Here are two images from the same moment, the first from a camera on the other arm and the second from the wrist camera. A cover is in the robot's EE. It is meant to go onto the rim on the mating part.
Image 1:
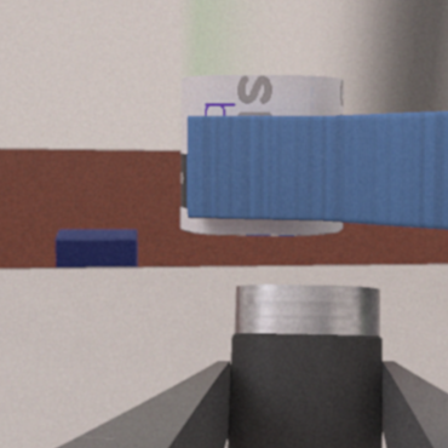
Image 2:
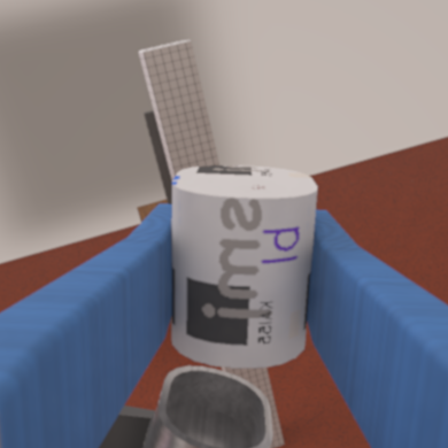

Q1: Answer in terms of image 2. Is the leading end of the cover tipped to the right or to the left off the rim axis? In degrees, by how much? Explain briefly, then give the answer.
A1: Leading end at [238, 329]
30 mm back along its center line: [244, 194]
If it were straight, that would be at [280, 199]
The difference has a component of 36.1 px to the left
At about 4.9 px/mm, that's 36.1 / 4.9 = 7.4 mm
Its rear end leans asin(7.4 / 30) = 14° that way, so its leading end points to the right
Answer: 14° right
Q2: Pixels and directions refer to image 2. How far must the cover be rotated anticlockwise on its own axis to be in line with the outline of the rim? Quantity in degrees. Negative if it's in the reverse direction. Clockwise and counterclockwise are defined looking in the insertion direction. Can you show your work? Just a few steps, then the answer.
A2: Across its leading end, its midline runs from [174, 326] to [302, 331]
Matched to the rim, that would run from [174, 326] to [302, 331]
So it's rolled about 0°
Answer: 0
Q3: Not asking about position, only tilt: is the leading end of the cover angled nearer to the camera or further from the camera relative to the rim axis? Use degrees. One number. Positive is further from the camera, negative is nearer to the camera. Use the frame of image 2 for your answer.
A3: 2
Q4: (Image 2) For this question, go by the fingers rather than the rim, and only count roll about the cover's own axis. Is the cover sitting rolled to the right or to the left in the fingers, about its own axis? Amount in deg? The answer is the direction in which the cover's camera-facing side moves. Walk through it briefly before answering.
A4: Across its leading end, its midline runs from [174, 326] to [302, 331]
Square in the fingers, that would run from [174, 326] to [302, 331]
So it's rolled about 0°
Answer: 0°
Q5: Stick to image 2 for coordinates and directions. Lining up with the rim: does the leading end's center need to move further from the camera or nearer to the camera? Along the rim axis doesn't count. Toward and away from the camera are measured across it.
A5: Nearer
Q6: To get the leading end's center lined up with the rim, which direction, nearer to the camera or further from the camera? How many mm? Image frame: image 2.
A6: 10.6 mm nearer
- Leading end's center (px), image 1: [262, 228]
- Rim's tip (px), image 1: [308, 288]
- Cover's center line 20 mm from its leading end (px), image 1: [263, 138]
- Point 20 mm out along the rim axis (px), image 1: [310, 198]
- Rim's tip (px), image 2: [217, 406]
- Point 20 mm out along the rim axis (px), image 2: [244, 321]
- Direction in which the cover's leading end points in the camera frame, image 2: [-0.04, 0.95, 0.30]
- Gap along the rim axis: 13.4 mm
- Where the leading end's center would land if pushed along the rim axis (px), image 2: [221, 381]
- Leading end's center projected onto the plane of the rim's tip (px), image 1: [260, 288]
